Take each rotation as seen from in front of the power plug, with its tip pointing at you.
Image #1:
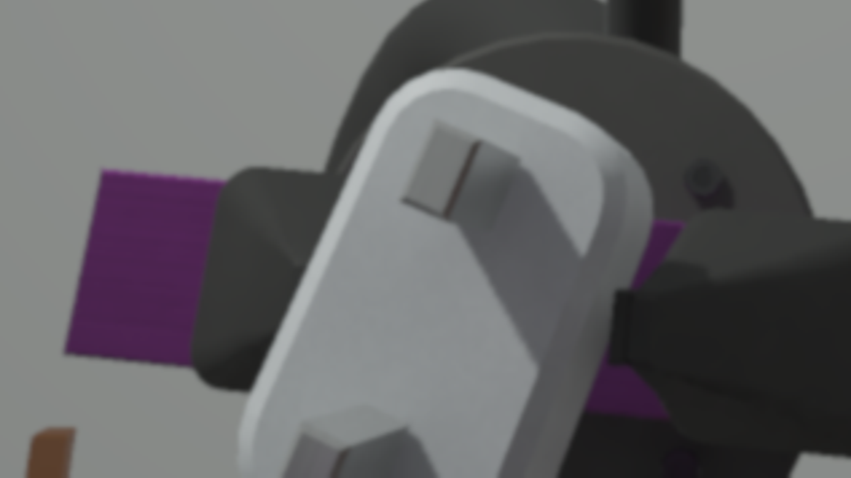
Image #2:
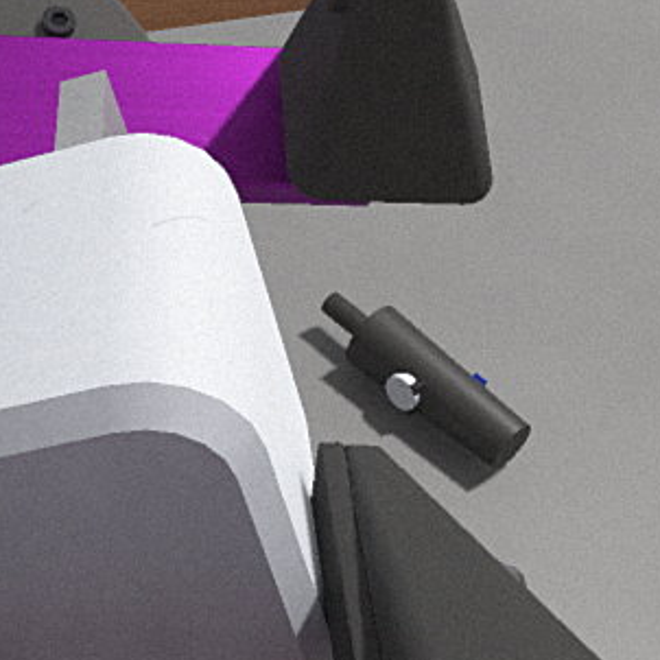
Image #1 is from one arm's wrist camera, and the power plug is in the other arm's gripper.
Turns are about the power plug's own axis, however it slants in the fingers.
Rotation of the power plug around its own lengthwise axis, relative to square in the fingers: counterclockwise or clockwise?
Clockwise

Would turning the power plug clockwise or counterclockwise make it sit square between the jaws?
Counterclockwise

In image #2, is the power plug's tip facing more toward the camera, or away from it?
Away
